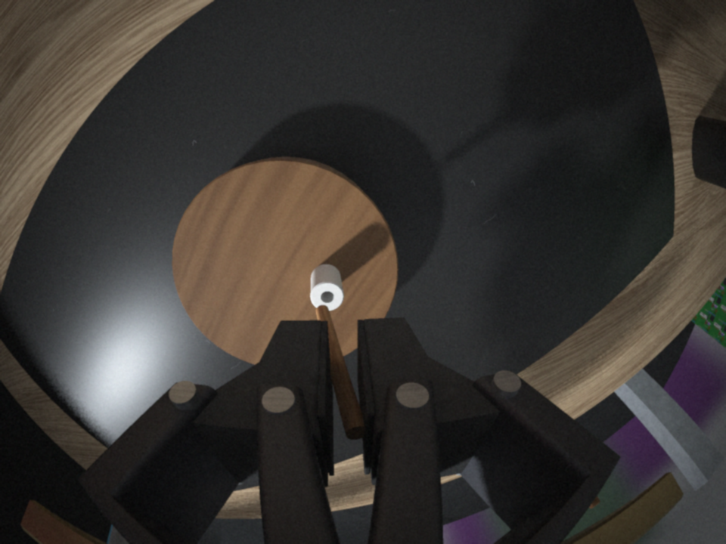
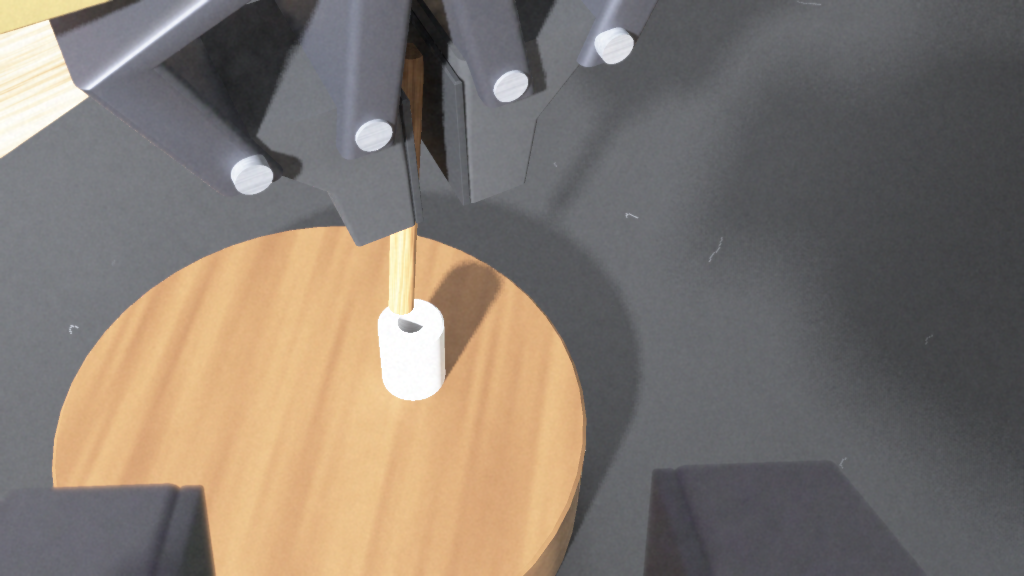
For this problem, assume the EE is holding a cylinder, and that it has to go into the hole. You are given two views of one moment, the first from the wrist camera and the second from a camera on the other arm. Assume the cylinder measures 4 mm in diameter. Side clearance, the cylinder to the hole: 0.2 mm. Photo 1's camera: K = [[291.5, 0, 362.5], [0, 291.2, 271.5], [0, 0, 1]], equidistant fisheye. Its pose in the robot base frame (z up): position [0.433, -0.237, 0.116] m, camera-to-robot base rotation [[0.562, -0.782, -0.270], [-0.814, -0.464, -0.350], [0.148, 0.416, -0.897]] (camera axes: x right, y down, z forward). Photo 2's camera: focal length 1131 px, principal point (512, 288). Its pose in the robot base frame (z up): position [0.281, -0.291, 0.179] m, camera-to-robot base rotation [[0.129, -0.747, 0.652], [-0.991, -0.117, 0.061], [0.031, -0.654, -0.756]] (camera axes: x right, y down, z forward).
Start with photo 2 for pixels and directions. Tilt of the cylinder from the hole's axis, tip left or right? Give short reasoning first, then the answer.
Tip at (401, 306)
30 mm back along its center line: (406, 154)
If it were straight, that would be at (391, 167)
The difference has a component of 14.9 px right
At about 7.18 px/mm, that's 14.9 / 7.18 = 2.1 mm
Its rear end leans asin(2.1 / 30) = 4° that way, so its tip points left
So: left
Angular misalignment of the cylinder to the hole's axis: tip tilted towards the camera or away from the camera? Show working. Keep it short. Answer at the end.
If it were straight, the cylinder would be seen about 40° from end-on
It's seen about 45° from end-on
Its rear end leans 45 - 40 = 5° away from the camera, so its tip points towards the camera
So: towards
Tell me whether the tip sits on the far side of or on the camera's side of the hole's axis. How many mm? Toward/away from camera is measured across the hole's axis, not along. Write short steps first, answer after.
Photo 2: tip at (401, 306), hole at (410, 322)
Photo 1: tip at (322, 310), hole at (327, 297)
Let g be the gap along the axis, d the offset away from photo 2's camera, and s the offset to the right in photo 2
s ≈ -1.4 mm
In photo 2 it looks 2.7 mm out along the axis: 0.63 g + 0.78 d = 2.7
In photo 1 it looks 4.0 mm out along the axis: 0.49 g - 0.81 d + 0.32 s = 4.0
Solving: g = 6.3 mm, d = -1.7 mm
So: camera's side, 1.7 mm
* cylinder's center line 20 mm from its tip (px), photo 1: (332, 348)
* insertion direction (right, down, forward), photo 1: [-0.15, -0.42, 0.90]
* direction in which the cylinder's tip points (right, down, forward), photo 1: [-0.24, -0.35, 0.90]
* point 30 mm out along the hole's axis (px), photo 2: (403, 191)
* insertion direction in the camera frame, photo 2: [-0.03, 0.65, 0.76]
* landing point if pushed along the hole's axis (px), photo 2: (402, 330)
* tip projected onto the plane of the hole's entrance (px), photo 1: (321, 300)
